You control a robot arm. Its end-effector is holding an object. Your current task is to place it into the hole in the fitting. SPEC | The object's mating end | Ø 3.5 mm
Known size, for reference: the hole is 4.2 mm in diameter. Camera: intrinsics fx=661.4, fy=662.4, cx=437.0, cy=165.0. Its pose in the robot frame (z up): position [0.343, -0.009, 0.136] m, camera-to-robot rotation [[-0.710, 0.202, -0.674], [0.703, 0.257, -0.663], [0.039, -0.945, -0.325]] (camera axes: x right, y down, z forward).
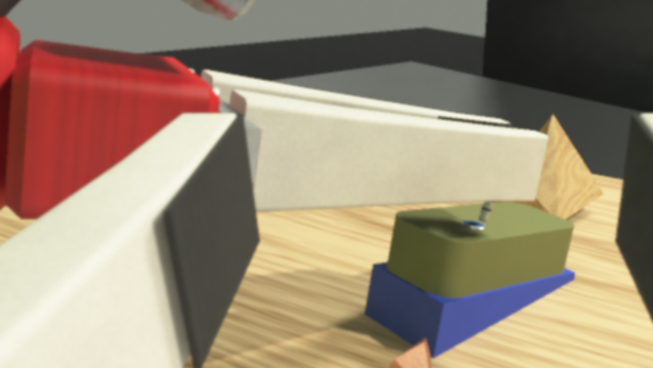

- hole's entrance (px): (473, 223)
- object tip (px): (482, 221)
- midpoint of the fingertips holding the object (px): (515, 158)
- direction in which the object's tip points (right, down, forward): [-0.32, 0.95, 0.01]
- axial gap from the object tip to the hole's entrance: 3.4 mm
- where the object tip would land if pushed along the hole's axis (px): (480, 230)

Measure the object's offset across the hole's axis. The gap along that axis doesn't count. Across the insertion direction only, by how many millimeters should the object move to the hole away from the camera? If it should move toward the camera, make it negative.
+7.5 mm

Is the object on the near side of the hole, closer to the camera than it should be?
Yes

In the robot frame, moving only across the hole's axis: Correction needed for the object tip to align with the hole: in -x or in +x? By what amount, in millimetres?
4.0 mm -x

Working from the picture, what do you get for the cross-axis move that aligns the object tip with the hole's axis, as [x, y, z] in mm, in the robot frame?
[-4.0, -7.0, -0.8]

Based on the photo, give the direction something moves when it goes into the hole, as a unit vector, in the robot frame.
[0.20, 0.00, -0.98]

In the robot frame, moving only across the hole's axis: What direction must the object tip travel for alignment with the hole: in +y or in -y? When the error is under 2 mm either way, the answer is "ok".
-y

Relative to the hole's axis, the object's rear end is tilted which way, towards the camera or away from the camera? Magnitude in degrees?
Hard to tell from this view: somewhere between 9° towards and 25° away. A closer look or another angle would help.

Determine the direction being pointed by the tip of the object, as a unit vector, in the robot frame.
[0.41, 0.02, -0.91]
